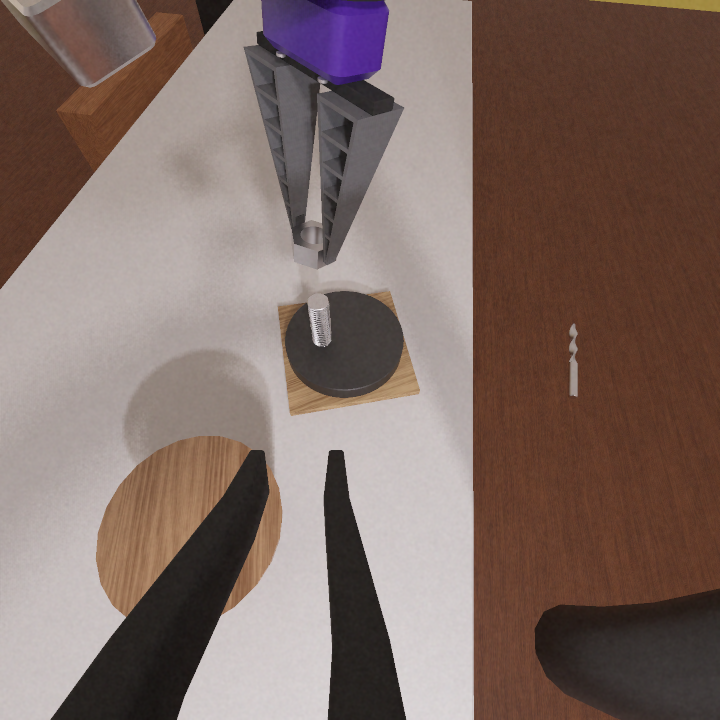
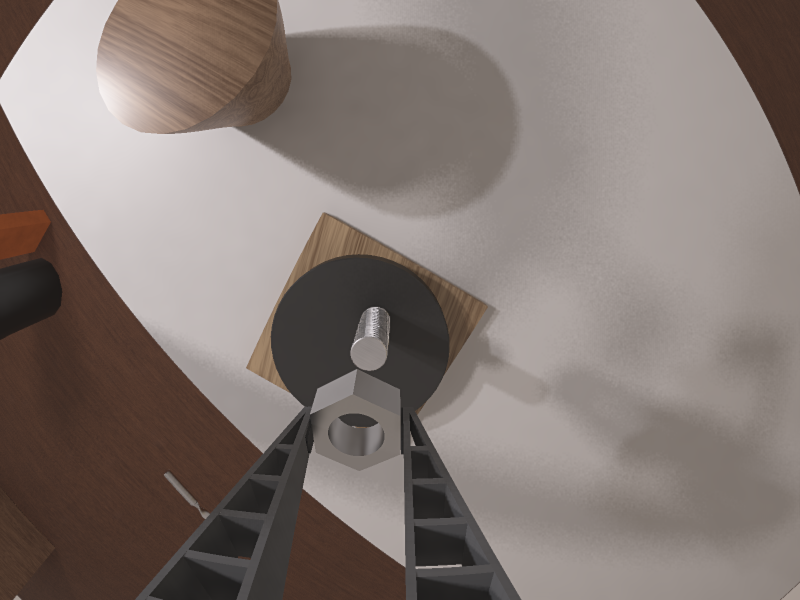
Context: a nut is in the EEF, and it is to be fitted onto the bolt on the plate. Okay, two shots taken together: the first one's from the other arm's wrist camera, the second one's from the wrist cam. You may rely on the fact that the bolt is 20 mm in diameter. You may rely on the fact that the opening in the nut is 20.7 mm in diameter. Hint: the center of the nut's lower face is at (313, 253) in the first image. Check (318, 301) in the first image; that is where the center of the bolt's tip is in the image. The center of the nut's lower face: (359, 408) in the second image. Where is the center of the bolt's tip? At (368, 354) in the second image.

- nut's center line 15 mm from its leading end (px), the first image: (314, 237)
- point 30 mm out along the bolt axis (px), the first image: (315, 278)
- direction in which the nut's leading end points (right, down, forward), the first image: [-0.13, 0.58, 0.81]
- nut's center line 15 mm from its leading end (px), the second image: (356, 432)
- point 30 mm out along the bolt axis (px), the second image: (363, 378)
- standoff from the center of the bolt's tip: 56.7 mm
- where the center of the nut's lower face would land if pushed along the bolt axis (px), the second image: (369, 356)
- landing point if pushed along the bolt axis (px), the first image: (318, 300)

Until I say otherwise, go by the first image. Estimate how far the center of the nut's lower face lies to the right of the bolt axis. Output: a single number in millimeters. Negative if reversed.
+0.7

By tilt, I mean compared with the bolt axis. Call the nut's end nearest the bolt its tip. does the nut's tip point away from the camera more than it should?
no

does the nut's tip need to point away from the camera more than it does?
yes

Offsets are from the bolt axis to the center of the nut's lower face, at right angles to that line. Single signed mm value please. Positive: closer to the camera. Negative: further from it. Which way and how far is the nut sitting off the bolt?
-1.1

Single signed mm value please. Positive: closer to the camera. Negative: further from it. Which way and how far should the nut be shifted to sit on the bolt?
1.1

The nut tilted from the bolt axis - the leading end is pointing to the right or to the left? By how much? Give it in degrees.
left, 7 deg

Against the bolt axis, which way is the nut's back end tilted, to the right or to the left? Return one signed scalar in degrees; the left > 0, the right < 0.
-7

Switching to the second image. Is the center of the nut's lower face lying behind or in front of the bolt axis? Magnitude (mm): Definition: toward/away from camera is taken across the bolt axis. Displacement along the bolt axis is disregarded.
behind, 1.1 mm
